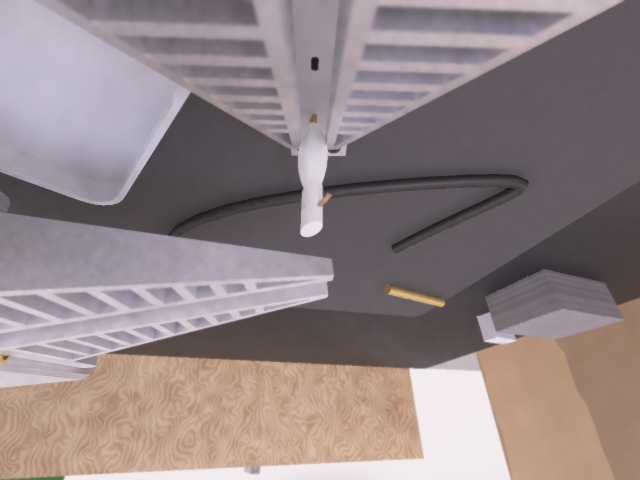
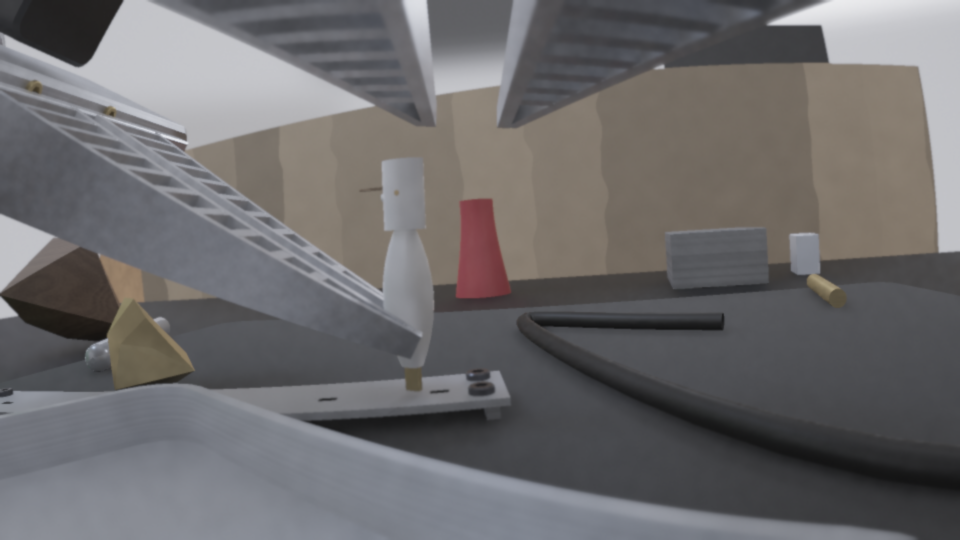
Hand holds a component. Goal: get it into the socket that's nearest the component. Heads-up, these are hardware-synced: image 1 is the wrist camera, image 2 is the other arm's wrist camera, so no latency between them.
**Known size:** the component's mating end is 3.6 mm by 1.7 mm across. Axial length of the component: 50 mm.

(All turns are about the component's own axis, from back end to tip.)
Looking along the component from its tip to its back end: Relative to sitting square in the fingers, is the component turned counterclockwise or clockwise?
Counterclockwise

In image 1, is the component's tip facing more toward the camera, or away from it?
Away

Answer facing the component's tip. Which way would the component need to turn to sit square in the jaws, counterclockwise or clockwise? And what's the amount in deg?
27 degrees clockwise

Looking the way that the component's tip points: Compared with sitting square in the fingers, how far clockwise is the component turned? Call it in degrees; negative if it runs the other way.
27

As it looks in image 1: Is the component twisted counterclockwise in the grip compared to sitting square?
No
